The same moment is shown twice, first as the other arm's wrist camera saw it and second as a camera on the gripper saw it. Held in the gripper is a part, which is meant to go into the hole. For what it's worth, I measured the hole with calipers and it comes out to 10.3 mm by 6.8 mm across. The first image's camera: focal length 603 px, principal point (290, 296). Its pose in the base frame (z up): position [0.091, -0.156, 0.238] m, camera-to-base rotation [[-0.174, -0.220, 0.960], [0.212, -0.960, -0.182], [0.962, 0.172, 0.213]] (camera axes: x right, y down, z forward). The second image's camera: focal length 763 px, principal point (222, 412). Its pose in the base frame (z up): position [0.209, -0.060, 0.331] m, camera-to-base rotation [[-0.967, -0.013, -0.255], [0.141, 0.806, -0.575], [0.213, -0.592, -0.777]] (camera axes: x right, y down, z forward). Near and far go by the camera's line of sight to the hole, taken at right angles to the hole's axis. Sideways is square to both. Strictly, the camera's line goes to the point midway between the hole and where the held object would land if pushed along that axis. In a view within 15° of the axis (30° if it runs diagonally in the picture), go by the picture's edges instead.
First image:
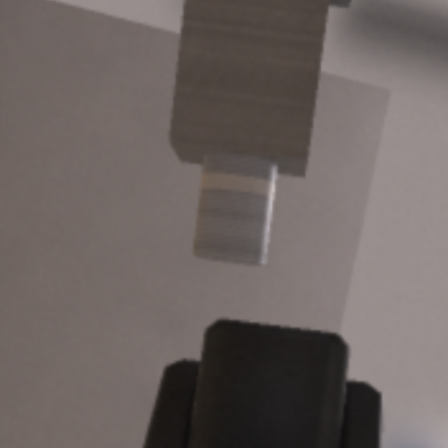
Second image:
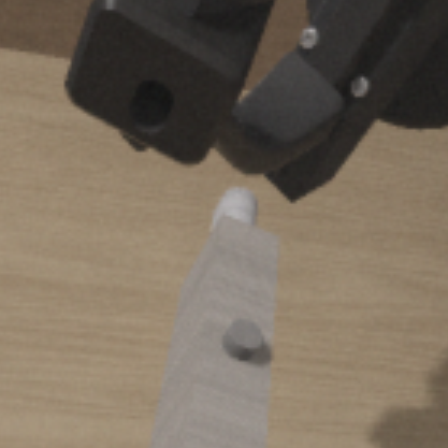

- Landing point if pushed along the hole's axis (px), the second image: (242, 186)
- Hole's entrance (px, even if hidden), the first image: (264, 330)
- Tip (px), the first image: (228, 260)

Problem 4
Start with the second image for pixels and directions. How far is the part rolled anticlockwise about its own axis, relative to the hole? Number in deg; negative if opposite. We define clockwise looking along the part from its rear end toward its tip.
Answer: 2
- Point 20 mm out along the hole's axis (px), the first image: (280, 216)

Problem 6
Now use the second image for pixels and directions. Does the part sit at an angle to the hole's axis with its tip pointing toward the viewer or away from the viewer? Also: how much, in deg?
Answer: Toward, 1°

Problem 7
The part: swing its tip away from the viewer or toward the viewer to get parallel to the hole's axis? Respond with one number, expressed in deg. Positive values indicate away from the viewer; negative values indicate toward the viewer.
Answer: 1
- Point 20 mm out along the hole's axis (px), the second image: (118, 172)
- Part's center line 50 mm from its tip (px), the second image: (203, 440)
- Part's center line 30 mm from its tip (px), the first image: (255, 44)
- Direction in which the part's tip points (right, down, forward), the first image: [-0.12, 0.99, -0.04]

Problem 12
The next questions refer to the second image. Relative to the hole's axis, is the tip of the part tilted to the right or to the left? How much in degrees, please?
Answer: Left, 6°

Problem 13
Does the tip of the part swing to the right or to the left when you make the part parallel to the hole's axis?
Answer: Right

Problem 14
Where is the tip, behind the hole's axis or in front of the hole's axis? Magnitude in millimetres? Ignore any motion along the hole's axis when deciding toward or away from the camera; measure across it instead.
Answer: Behind, 7 mm

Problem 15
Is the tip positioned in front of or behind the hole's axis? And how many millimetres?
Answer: Behind, 7 mm
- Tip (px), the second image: (235, 208)
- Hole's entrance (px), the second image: (150, 107)
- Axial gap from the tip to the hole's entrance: 7 mm
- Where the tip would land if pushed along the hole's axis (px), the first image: (221, 310)

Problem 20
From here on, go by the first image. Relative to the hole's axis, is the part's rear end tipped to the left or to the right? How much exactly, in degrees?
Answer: Left, 1°
